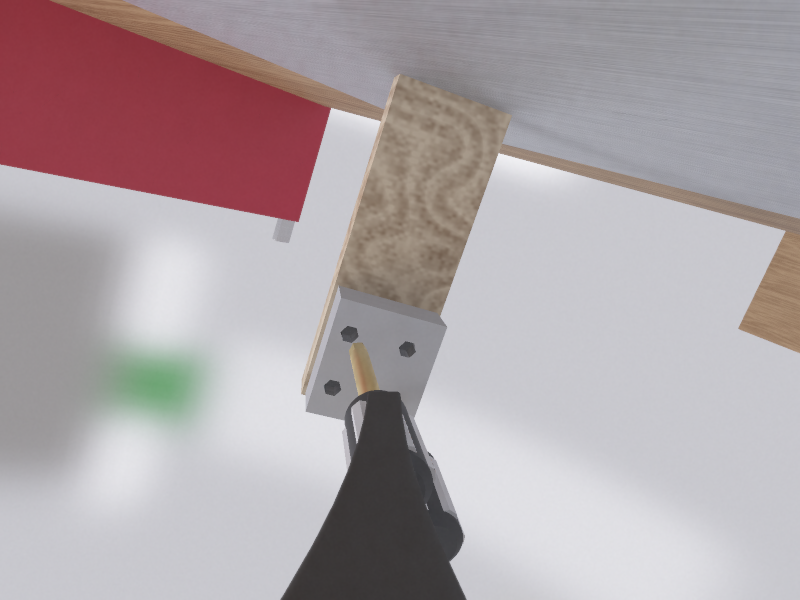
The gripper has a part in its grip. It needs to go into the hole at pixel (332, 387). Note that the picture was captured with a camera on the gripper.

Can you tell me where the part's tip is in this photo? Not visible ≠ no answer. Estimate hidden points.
(357,349)
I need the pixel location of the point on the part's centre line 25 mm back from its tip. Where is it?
(362,368)
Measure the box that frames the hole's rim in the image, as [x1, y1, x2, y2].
[323, 379, 341, 395]
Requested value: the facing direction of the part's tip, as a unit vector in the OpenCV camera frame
[-0.15, -0.25, 0.96]
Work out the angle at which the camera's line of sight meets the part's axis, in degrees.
20
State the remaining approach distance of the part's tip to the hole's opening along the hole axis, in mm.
10.8 mm
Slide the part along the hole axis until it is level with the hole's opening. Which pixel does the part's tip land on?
(356,342)
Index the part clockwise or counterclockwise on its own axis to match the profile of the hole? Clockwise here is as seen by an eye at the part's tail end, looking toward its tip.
clockwise
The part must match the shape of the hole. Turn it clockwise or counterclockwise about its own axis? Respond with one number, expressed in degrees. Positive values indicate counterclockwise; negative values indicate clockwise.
-19
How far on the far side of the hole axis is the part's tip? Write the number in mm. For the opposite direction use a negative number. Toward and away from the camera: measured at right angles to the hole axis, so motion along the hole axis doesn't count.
-23.3
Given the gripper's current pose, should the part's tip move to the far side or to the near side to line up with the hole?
far side
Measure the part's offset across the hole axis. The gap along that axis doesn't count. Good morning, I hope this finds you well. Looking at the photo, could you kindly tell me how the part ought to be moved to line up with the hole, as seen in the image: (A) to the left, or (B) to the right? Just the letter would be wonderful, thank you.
A
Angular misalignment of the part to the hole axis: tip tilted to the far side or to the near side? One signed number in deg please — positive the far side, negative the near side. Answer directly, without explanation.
2
